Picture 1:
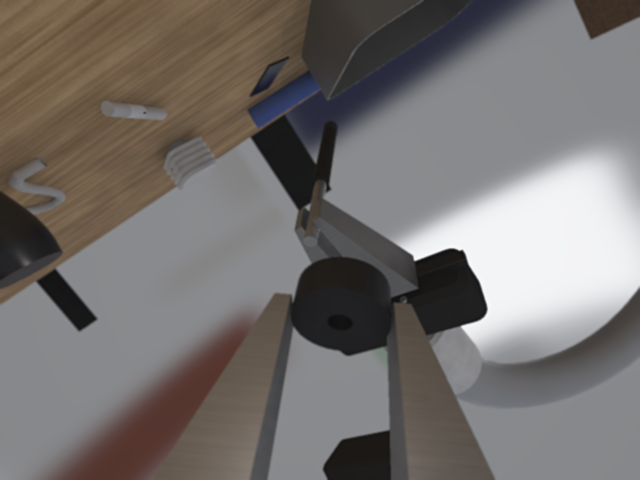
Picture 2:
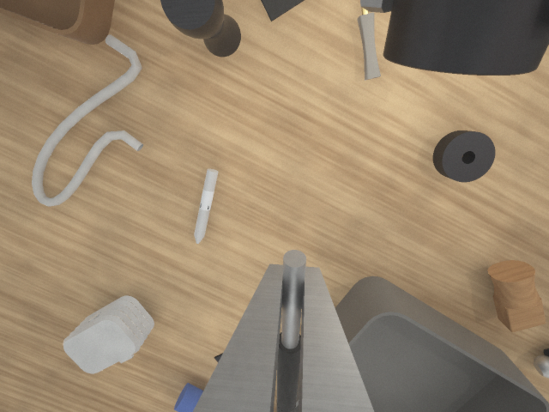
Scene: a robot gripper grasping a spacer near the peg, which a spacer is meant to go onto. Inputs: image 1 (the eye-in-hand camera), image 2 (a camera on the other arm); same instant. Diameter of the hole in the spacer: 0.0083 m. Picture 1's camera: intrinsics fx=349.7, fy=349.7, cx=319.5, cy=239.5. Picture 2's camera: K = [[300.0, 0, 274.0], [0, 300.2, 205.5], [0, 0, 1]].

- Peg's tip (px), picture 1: x=310, y=241
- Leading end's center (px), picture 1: x=343, y=290
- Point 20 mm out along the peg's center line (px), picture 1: x=305, y=268
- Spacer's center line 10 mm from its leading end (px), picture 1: x=341, y=312
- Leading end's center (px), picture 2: x=453, y=60
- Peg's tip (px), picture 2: x=294, y=258
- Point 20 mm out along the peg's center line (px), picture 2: x=297, y=212
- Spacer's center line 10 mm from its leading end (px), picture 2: x=469, y=10
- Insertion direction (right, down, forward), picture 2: [0.00, 0.78, 0.63]
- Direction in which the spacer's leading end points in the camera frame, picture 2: [0.00, 0.81, 0.59]
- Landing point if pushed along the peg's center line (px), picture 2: x=393, y=234
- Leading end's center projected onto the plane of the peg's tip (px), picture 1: x=350, y=194
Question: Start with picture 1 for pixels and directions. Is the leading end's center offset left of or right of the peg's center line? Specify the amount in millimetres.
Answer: Right, 16.9 mm
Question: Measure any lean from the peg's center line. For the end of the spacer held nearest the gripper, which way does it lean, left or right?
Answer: left
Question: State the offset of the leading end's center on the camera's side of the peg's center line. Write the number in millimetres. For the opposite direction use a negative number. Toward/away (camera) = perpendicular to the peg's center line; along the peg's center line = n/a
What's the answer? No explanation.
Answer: 34.3
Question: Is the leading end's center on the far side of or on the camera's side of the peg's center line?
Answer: Camera's side
